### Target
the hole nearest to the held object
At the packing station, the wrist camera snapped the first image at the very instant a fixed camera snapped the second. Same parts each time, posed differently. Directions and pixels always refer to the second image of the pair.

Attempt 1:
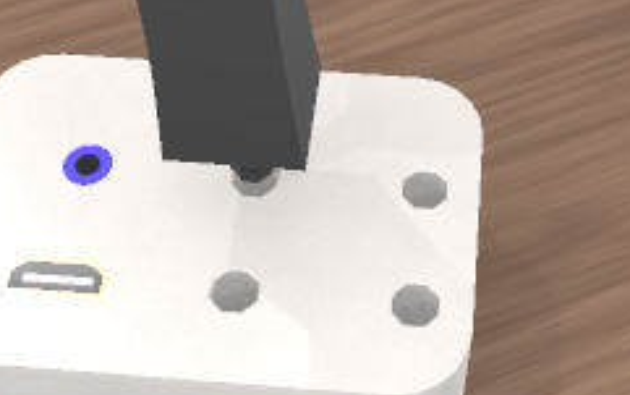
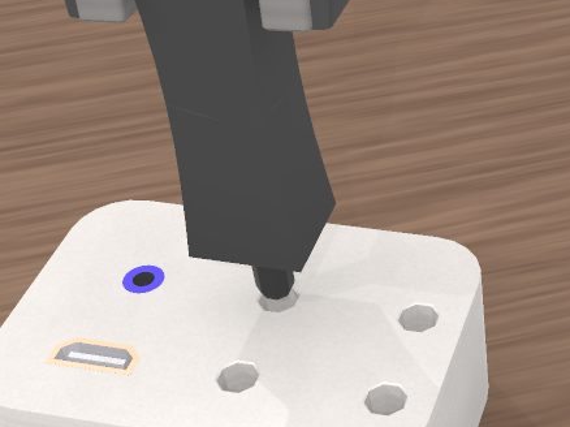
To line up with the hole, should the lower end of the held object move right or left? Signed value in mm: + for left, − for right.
0.1

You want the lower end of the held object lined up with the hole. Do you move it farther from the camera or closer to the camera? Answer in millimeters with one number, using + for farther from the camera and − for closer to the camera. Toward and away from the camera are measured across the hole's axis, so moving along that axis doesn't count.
-0.1
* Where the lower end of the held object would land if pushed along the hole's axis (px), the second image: (278, 297)

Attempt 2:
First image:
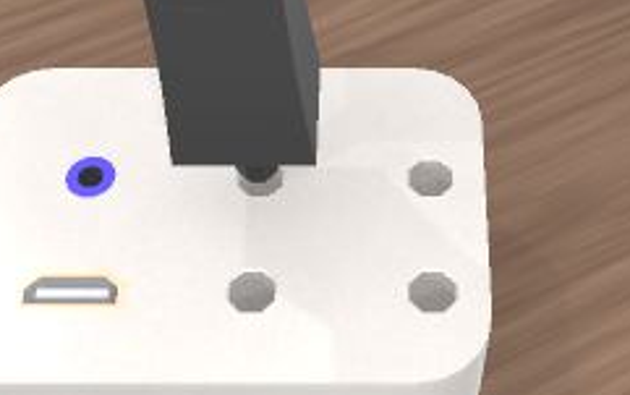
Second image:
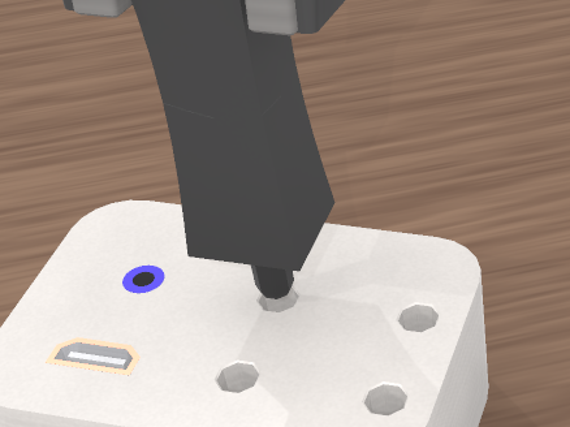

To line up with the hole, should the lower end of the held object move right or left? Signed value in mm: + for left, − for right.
0.0

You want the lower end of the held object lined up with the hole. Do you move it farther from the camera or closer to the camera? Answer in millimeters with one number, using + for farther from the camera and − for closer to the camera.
0.0
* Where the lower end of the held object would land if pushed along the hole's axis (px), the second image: (278, 297)
